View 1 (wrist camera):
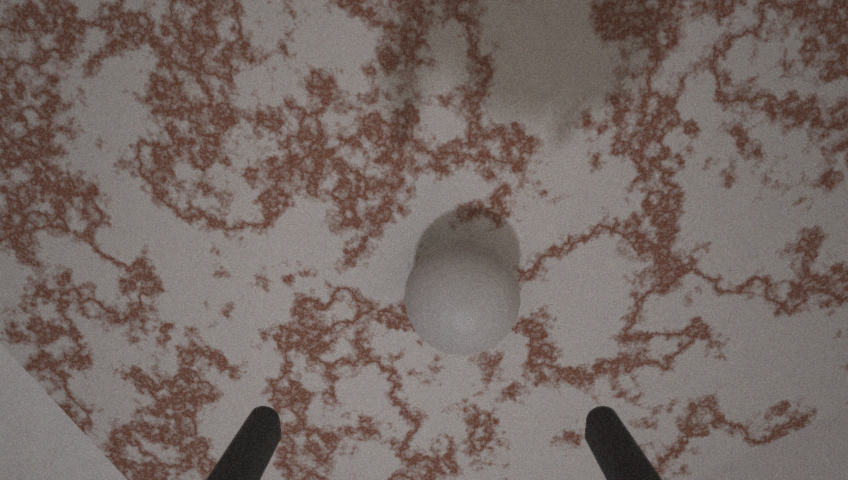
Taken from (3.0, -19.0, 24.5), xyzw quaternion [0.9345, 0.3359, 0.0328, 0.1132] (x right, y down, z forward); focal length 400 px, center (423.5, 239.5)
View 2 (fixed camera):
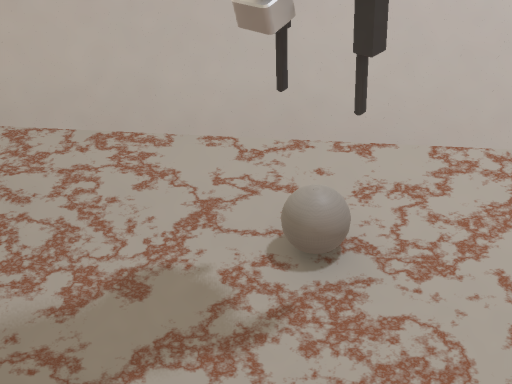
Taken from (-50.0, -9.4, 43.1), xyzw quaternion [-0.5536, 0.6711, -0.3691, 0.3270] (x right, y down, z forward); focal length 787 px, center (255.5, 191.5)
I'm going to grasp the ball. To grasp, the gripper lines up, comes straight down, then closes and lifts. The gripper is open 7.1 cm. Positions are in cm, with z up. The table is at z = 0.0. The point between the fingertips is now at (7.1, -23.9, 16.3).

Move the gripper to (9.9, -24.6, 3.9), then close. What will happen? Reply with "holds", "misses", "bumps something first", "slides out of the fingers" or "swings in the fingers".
holds

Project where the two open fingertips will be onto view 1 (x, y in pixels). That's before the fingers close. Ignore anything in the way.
(397, 306) and (526, 305)

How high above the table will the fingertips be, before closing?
3.9 cm

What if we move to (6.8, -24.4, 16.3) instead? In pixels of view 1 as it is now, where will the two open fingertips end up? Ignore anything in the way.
(262, 426) and (560, 426)

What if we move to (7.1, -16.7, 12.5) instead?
(468, 173) and (710, 170)

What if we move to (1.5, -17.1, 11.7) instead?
(314, 61) and (552, 58)

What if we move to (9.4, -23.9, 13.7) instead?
(373, 405) and (603, 405)

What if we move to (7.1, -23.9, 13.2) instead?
(318, 355) and (545, 354)

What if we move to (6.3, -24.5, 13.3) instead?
(283, 353) and (512, 352)
